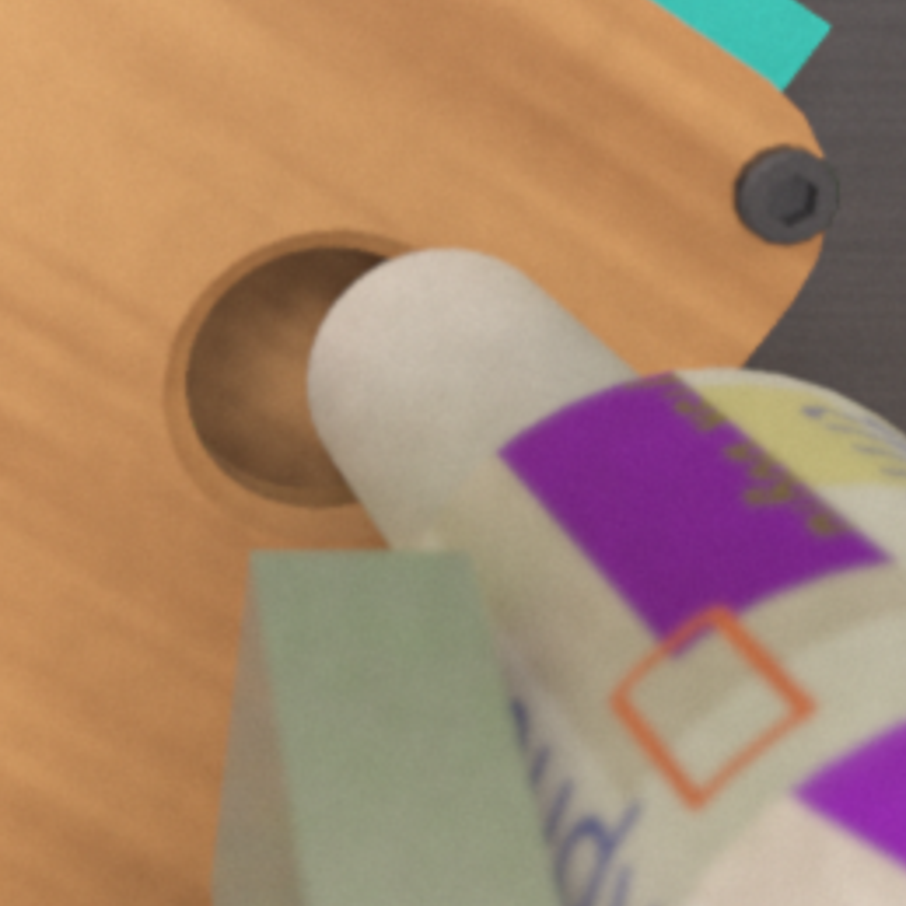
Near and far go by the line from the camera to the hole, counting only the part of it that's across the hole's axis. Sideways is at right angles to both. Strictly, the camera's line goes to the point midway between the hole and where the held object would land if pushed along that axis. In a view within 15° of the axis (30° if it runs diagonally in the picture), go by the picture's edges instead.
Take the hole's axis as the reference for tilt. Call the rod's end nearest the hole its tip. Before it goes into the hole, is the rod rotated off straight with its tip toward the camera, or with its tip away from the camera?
It's rotated with its tip away from the camera.

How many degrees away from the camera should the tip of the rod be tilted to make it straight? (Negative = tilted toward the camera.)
-2°

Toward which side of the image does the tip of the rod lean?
Left

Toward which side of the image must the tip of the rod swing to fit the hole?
Right

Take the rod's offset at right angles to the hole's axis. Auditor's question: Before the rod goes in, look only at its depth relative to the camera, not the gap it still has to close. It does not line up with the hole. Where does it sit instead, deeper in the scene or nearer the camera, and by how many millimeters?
Nearer the camera, 1.0 mm

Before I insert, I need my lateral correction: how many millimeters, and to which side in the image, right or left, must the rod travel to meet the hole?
6.4 mm, left
